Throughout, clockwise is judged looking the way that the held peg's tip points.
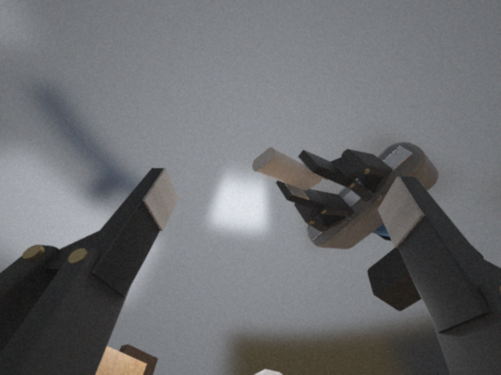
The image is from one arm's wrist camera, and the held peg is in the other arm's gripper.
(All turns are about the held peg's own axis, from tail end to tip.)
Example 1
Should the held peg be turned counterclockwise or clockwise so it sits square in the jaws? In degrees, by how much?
Clockwise, 15.3°

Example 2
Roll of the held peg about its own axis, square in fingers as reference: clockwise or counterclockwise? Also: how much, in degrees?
Counterclockwise, 15.3°
